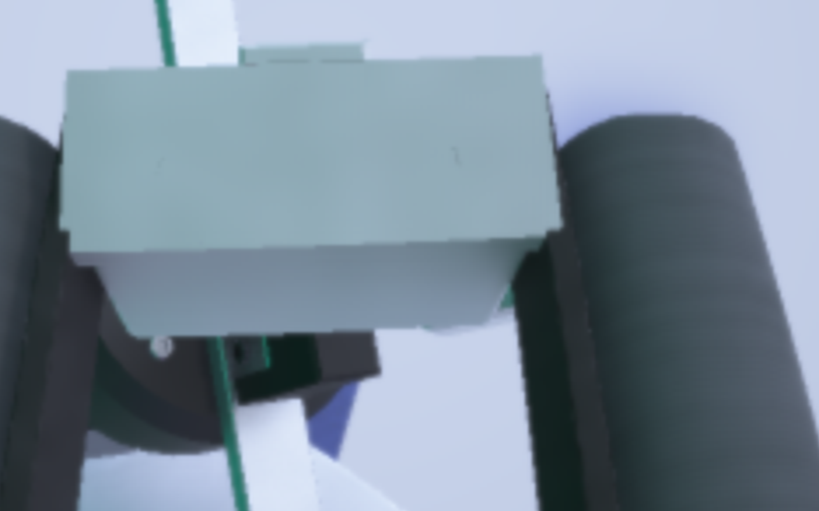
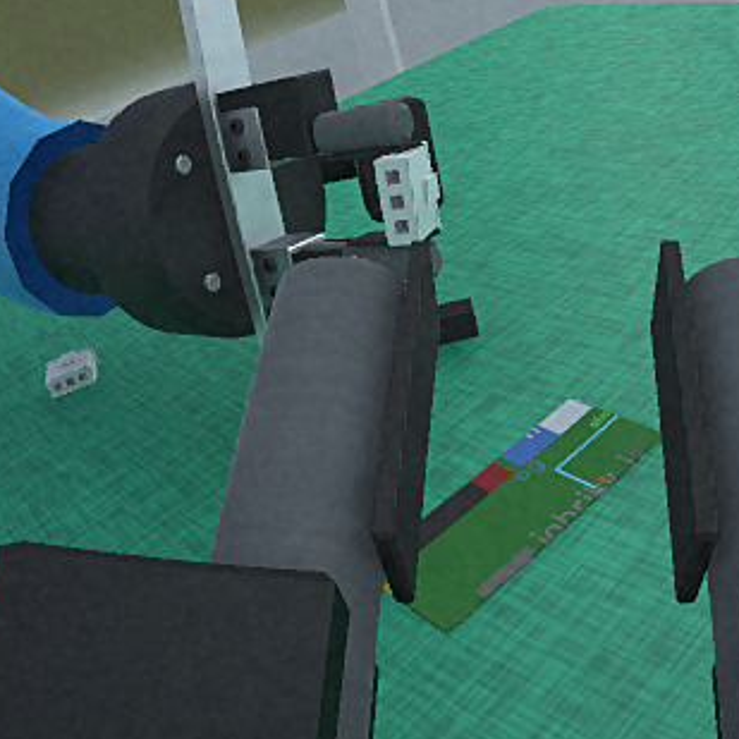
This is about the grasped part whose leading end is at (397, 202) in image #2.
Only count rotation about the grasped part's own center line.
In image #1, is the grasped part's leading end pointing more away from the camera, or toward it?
away
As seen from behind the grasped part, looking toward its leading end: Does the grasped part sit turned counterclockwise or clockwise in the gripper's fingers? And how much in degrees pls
counterclockwise, 2.1 degrees
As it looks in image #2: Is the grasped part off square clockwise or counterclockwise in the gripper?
clockwise
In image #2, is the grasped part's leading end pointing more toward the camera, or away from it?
toward
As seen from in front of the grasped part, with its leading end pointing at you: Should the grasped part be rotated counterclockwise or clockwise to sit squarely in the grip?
counterclockwise
